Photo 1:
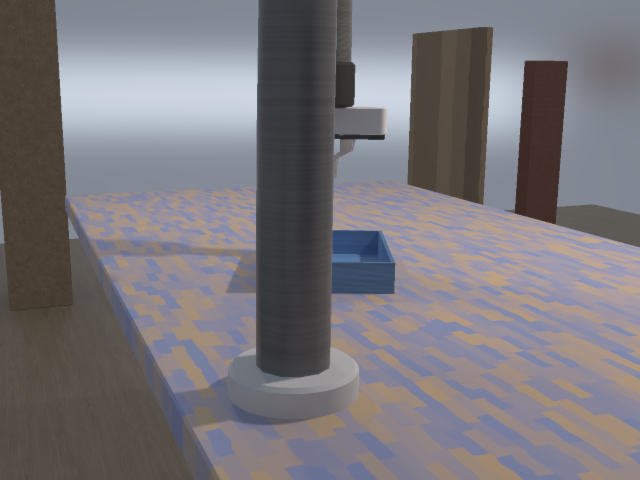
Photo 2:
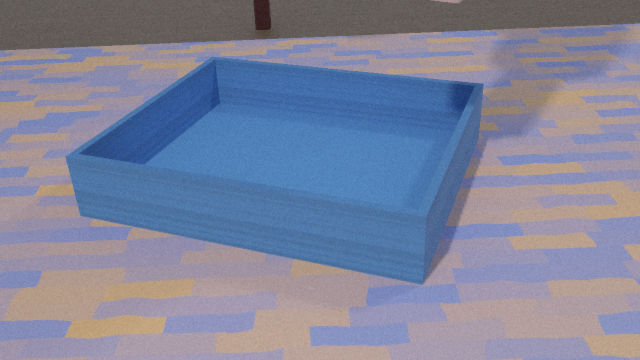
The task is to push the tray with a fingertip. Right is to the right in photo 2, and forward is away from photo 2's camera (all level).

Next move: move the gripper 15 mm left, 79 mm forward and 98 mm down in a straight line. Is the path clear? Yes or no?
No
